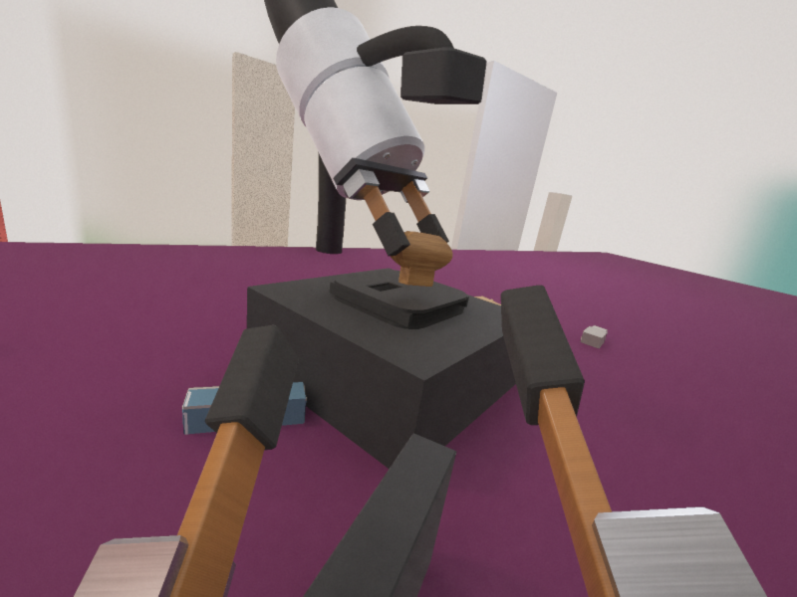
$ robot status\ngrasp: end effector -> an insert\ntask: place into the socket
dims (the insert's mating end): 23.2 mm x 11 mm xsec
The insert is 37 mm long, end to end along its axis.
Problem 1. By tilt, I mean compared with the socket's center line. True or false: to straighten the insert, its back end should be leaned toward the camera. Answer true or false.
true
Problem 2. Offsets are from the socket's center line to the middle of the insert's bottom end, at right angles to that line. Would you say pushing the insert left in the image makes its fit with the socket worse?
No
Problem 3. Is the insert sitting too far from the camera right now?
No
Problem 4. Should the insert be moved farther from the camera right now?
Yes
